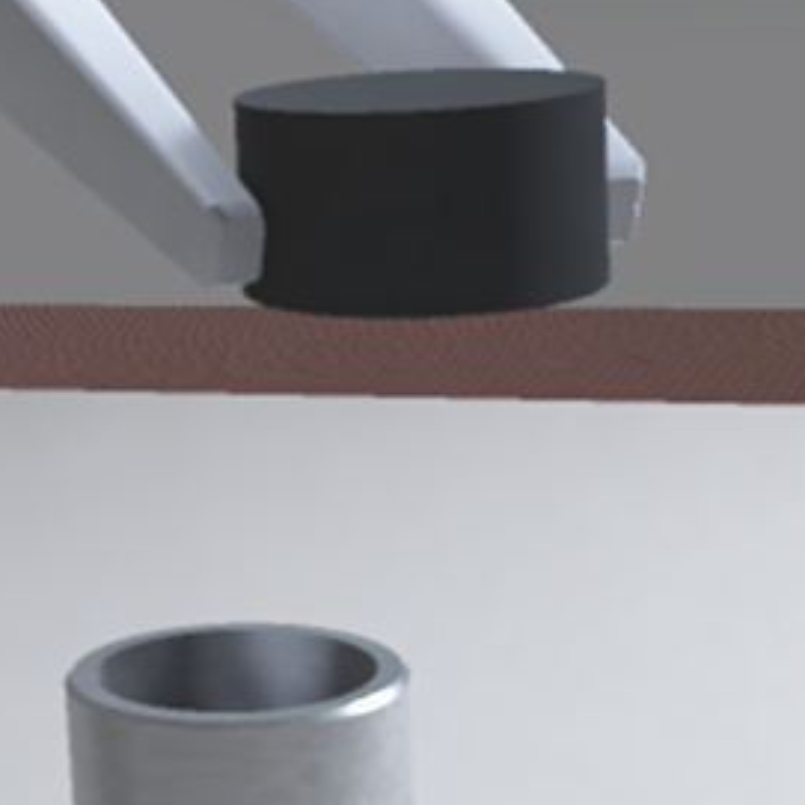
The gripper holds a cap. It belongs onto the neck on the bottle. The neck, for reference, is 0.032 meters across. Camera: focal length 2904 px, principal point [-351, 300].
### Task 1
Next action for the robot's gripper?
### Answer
Shift the cap 20 mm to the left and 36 mm nearer to the camera. Then guide it straight on.
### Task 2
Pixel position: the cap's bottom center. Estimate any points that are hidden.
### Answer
[423, 285]
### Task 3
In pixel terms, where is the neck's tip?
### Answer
[235, 669]
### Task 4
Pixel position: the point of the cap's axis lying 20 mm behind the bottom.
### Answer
[416, 91]
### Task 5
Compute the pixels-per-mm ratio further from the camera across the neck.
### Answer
3.2
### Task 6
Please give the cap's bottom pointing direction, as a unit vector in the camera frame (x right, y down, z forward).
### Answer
[0.08, 0.98, 0.17]
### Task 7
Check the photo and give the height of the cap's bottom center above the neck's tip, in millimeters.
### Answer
29 mm
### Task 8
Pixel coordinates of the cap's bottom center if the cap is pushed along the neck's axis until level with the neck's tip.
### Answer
[435, 562]
